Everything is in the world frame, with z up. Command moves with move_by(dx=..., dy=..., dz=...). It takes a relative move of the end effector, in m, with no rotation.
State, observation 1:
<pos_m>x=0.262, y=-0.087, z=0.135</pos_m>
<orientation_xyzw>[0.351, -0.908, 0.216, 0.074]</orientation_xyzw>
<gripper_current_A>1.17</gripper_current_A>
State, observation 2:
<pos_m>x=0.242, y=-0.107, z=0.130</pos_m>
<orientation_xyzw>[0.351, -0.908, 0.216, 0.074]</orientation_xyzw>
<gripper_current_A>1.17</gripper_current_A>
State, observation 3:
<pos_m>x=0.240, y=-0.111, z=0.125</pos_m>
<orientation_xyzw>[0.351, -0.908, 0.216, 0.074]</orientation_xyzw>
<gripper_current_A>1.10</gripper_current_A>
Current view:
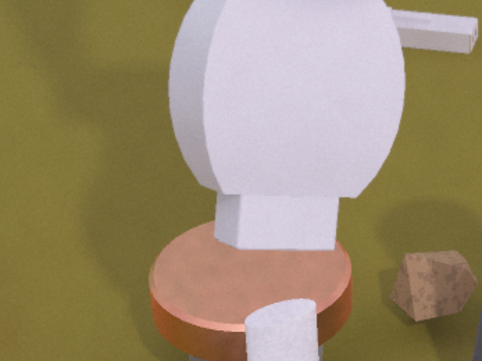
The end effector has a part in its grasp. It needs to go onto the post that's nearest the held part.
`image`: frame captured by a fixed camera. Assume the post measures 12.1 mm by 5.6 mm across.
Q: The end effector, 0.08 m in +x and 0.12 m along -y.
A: move_by(dx=0.080, dy=-0.120, dz=0.000)
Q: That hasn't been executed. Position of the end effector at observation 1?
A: x=0.262, y=-0.087, z=0.135
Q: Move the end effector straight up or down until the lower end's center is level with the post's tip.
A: move_by(dx=0.000, dy=0.000, dz=-0.014)
